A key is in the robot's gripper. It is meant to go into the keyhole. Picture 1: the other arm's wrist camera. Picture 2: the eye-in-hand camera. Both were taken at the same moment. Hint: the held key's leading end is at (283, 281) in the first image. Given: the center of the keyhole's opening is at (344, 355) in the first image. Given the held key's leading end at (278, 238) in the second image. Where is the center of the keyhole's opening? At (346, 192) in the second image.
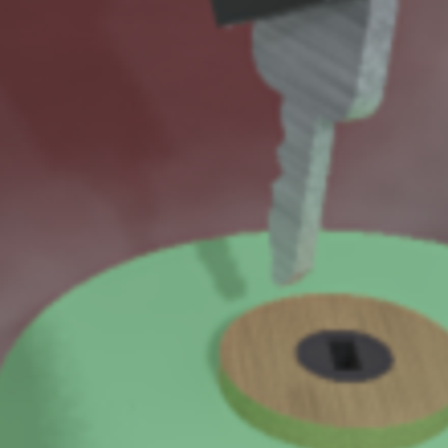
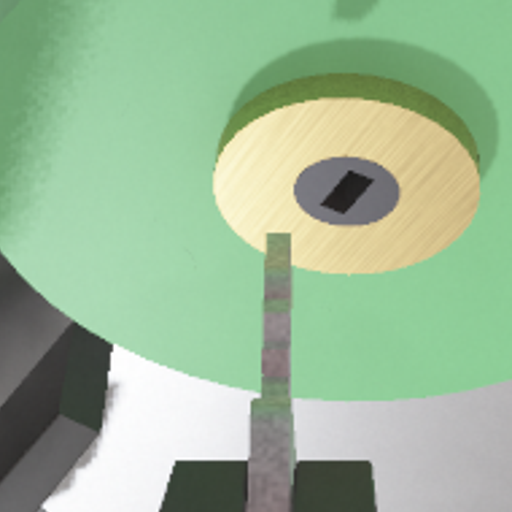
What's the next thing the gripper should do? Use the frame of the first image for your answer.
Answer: Swing the key's tail end 3° left, pivoting on its tip. Twist it 30° clockwise, as seen from its tail end. Shift the key 8.3 mm right and 1.3 mm farther from the camera. Then slide it straight in.
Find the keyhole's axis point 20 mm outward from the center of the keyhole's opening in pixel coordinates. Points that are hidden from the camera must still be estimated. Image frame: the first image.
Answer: (358, 215)
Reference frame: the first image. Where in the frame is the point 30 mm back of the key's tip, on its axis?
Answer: (316, 52)
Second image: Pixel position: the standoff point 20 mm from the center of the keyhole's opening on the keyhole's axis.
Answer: (340, 331)
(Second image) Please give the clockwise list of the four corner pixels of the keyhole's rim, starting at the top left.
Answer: (349, 169), (374, 179), (344, 214), (319, 204)
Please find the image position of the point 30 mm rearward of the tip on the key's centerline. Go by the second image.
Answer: (274, 485)
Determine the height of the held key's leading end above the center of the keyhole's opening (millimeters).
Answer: 10.7 mm
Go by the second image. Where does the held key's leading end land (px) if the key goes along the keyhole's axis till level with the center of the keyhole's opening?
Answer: (284, 167)
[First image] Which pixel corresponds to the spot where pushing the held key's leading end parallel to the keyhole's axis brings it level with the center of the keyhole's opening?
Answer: (278, 355)
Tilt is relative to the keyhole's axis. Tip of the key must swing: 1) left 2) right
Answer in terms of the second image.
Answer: 2
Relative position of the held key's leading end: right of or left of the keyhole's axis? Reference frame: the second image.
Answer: Left
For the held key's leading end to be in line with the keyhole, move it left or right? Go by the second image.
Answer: Right
